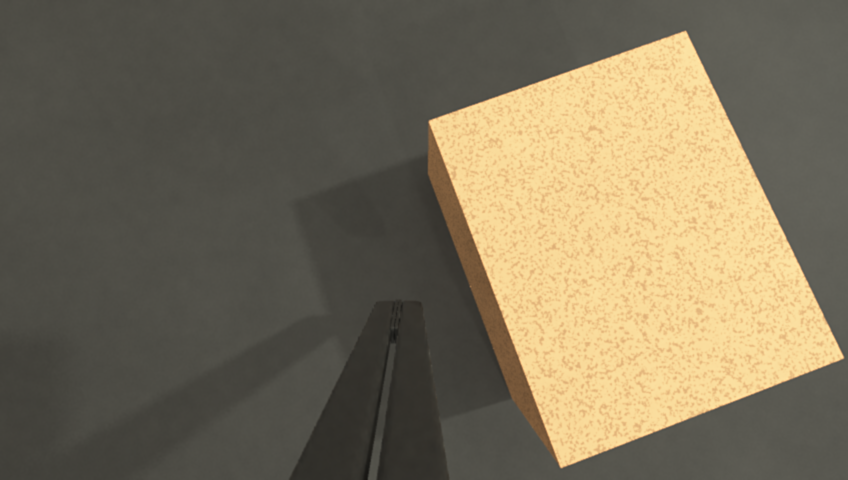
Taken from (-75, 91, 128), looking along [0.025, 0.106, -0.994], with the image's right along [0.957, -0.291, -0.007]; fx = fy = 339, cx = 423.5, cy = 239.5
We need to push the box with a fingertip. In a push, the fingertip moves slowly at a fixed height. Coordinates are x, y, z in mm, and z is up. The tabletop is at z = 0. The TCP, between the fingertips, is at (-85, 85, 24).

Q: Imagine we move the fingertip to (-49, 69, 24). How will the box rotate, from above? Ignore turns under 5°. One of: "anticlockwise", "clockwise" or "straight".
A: anticlockwise

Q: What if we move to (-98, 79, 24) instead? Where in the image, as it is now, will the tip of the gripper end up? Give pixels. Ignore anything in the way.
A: (365, 340)

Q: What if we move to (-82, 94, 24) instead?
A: (402, 276)

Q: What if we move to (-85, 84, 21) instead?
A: (401, 309)
